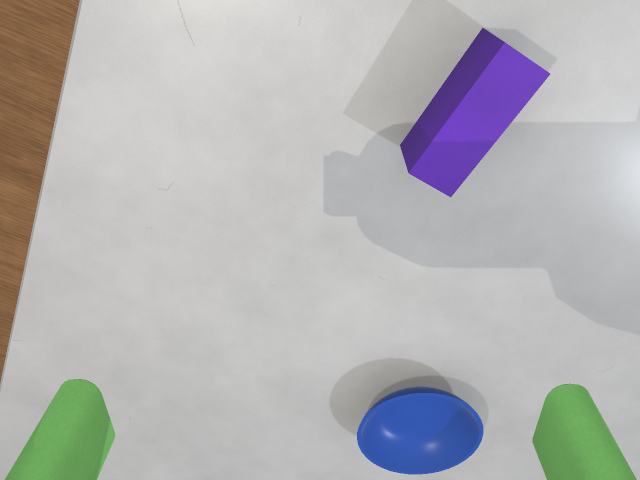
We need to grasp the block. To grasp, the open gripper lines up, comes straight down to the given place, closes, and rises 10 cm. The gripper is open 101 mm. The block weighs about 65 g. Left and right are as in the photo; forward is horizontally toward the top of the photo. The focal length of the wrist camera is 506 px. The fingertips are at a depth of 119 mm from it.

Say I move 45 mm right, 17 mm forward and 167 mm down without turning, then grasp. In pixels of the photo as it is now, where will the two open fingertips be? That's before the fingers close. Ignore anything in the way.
(316, 119) and (520, 118)

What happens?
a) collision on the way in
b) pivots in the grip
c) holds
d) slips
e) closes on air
c
